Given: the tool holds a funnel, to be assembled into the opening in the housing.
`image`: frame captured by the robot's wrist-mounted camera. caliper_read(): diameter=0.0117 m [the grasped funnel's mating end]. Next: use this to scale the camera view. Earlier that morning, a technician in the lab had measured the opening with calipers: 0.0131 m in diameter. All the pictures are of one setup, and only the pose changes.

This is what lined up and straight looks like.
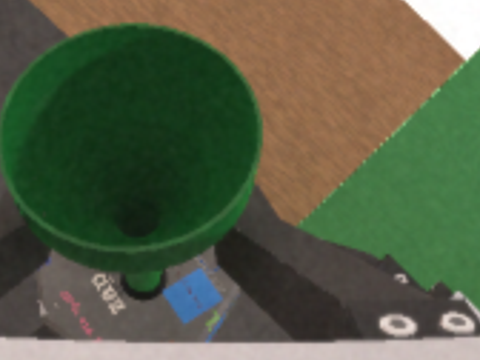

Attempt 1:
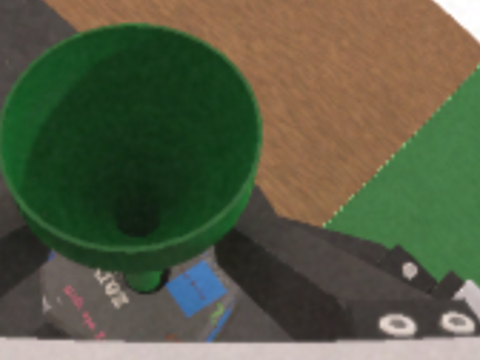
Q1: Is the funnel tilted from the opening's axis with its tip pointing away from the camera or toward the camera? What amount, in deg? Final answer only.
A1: Away, 1 deg
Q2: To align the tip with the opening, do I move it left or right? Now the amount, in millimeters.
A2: Right, 1.1 mm
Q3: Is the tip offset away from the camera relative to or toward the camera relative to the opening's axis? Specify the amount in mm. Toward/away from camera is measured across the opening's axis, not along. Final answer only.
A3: Toward, 0.9 mm
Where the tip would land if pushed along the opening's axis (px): (143, 275)

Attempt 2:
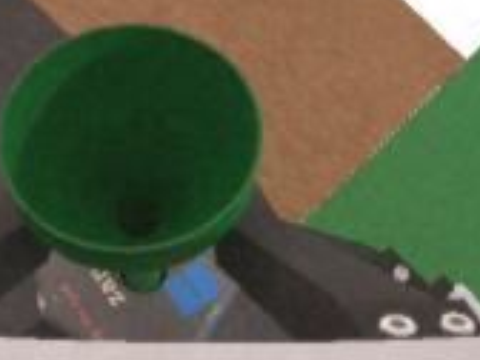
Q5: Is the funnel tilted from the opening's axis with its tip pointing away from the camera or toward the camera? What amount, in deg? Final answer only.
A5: 0 deg
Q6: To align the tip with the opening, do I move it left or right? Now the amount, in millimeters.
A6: Right, 0.1 mm
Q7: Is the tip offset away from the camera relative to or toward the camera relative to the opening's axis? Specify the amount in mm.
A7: Toward, 1.5 mm
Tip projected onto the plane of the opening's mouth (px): (143, 275)

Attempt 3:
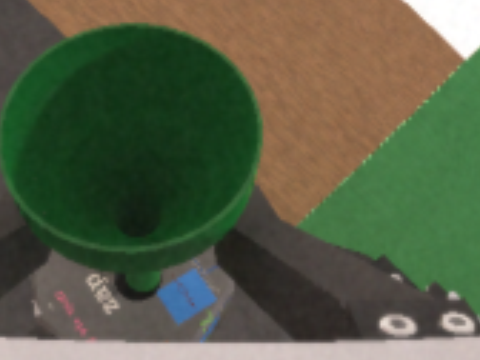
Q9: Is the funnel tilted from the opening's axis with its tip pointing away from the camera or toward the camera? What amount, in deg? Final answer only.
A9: 0 deg
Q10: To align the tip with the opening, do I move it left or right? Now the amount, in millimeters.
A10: Left, 1.6 mm
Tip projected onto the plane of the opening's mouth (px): (143, 278)

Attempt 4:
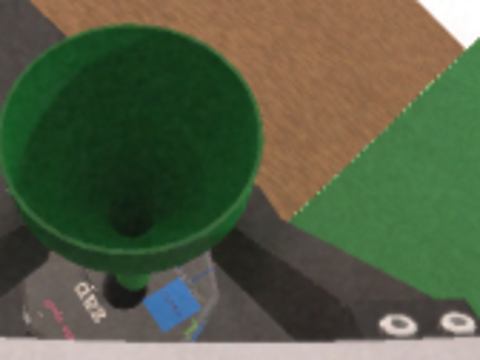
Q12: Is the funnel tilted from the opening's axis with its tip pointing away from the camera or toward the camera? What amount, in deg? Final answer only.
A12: 0 deg
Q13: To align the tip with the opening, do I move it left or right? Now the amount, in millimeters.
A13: Left, 3.2 mm
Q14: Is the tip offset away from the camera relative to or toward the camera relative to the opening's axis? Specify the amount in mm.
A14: Away, 0.9 mm
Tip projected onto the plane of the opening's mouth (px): (135, 282)

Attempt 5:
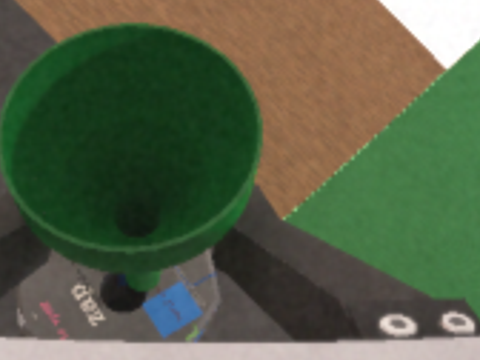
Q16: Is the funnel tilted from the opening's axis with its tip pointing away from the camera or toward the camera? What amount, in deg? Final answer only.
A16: 0 deg
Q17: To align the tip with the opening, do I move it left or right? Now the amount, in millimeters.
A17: Left, 5.3 mm
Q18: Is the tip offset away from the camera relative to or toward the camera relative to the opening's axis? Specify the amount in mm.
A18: Away, 3.4 mm
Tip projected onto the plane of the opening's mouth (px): (143, 278)

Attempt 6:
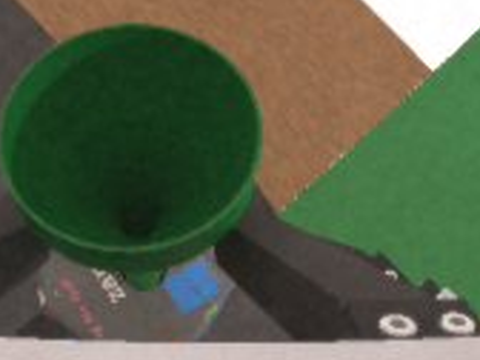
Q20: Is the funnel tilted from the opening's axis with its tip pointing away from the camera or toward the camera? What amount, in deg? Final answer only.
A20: 0 deg
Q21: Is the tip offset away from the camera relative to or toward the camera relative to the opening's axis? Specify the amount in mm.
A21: Toward, 3.1 mm
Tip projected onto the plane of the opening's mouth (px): (142, 278)
